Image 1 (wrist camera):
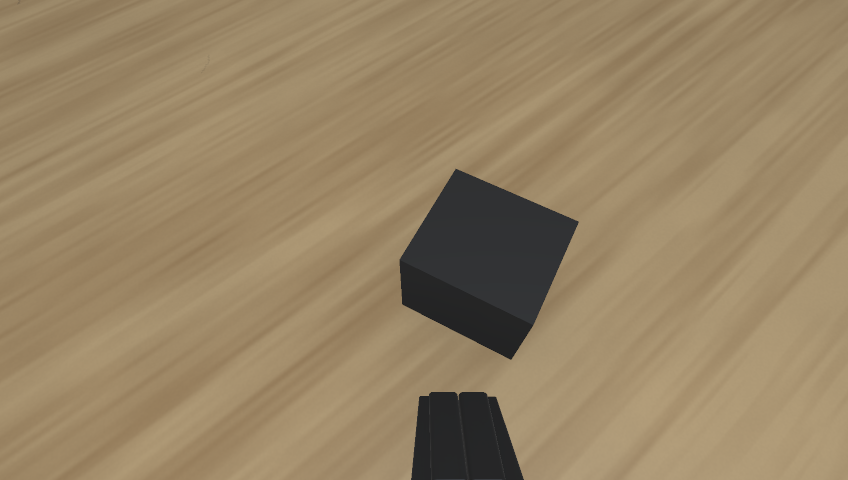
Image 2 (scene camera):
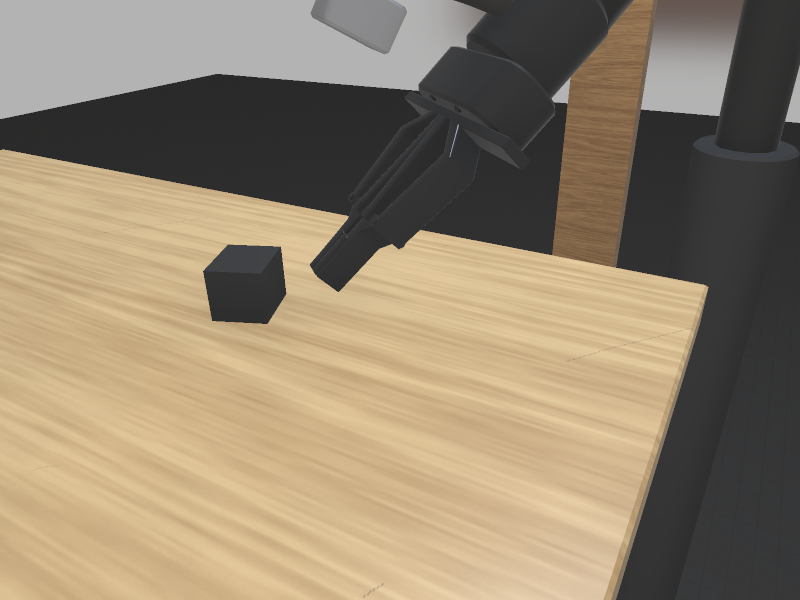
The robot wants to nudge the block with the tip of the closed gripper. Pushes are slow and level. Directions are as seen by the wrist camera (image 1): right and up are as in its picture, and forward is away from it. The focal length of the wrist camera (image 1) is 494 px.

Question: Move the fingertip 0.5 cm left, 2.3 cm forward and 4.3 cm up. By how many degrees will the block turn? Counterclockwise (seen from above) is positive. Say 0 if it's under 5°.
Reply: -30
